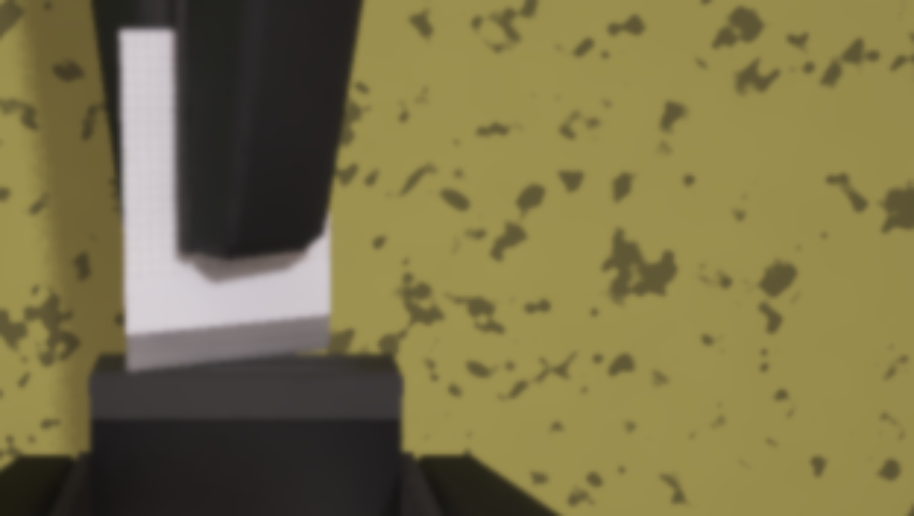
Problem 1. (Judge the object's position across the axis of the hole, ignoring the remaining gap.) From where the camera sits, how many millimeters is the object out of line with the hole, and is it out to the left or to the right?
1.6 mm, to the left
